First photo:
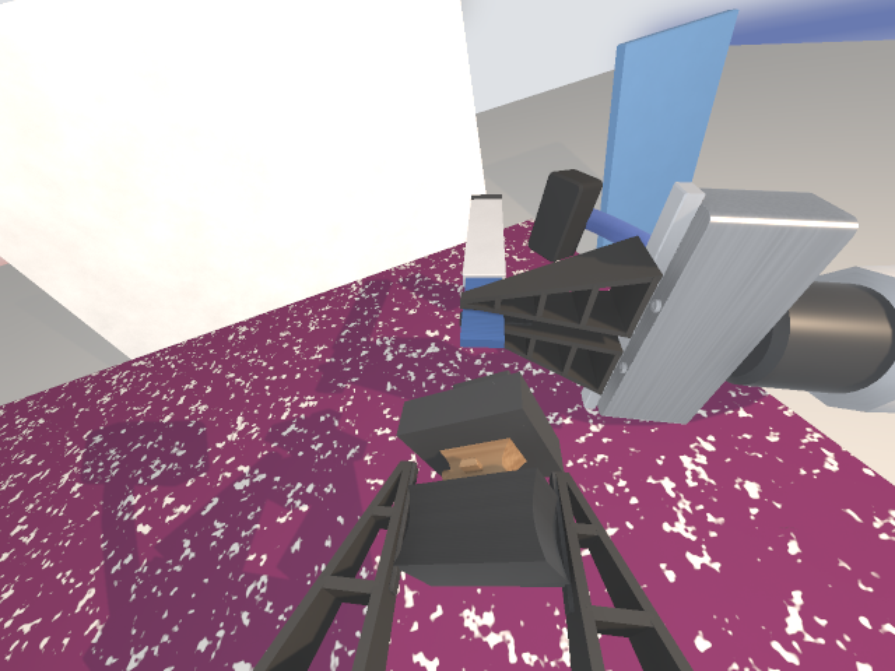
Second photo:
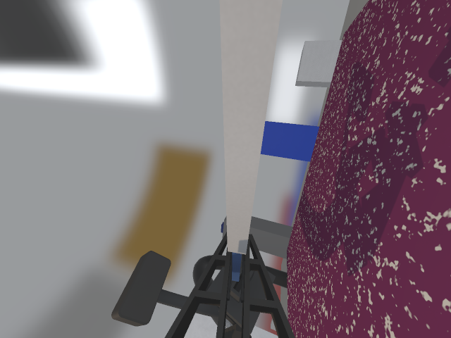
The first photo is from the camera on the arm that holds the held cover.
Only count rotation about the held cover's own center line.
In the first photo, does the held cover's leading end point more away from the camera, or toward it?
Away
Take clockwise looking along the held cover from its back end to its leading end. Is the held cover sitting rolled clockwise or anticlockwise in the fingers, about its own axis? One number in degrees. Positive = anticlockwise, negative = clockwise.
25
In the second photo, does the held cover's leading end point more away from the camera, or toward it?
Toward
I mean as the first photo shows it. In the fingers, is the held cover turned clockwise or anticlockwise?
Anticlockwise
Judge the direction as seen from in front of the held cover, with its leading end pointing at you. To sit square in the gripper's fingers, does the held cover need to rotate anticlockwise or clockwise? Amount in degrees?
25° anticlockwise
